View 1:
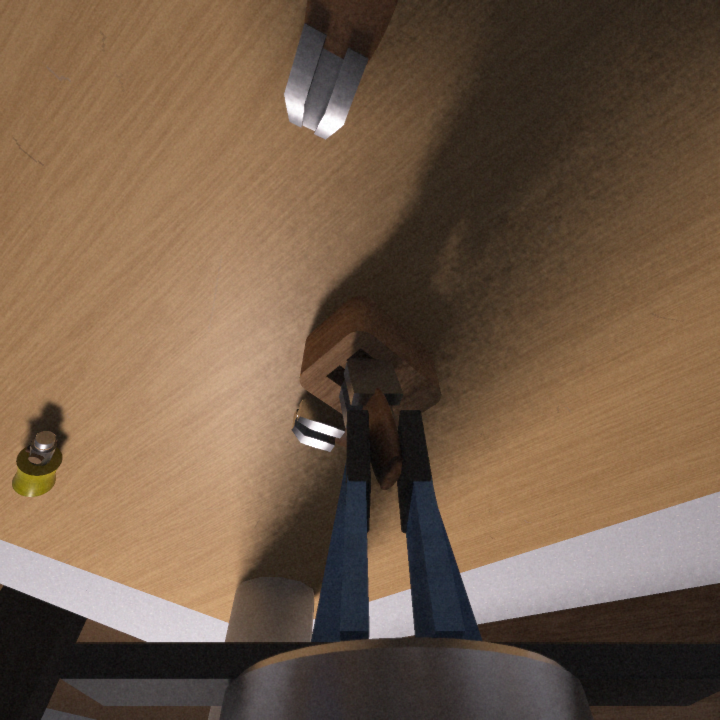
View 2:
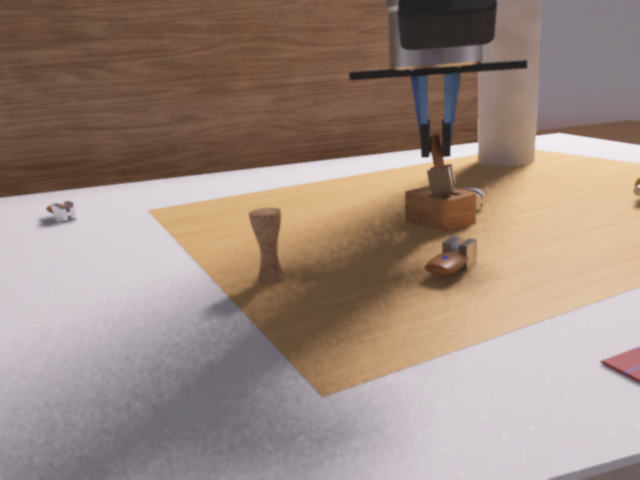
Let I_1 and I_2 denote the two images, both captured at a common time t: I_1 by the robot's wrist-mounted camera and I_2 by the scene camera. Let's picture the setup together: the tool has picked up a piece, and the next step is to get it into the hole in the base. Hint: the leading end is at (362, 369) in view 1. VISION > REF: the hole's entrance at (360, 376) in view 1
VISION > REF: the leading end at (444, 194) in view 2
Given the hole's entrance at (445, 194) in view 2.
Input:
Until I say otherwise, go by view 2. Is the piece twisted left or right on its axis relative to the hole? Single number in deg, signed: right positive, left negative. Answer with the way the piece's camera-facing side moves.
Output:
33.9
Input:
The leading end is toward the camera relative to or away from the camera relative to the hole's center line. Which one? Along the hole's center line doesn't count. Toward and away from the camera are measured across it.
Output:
toward
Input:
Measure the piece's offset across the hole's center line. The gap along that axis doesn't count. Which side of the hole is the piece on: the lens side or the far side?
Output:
the lens side
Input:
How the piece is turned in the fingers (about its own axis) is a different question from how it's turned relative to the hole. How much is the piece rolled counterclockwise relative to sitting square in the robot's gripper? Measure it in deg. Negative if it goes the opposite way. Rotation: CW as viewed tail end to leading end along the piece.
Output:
-10.6
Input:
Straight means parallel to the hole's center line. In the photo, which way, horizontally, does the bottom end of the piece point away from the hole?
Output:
Right
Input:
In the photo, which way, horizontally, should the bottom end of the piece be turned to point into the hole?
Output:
Left
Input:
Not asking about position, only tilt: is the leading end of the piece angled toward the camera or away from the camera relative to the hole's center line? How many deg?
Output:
toward, 0.8 degrees
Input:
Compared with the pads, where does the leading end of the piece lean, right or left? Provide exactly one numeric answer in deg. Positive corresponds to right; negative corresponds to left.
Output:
9.8
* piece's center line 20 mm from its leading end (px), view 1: (372, 406)
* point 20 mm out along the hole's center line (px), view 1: (361, 412)
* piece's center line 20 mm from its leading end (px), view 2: (440, 170)
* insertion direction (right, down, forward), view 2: [0.07, 0.95, 0.31]
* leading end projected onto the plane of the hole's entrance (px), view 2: (444, 195)
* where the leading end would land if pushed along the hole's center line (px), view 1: (361, 367)
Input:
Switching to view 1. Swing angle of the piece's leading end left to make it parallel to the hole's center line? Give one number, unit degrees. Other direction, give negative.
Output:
-10.1
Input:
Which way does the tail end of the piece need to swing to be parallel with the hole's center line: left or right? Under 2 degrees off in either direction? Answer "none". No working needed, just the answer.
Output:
left
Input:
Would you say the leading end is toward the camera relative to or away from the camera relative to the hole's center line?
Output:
toward
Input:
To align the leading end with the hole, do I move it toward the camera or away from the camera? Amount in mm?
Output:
away, 4 mm
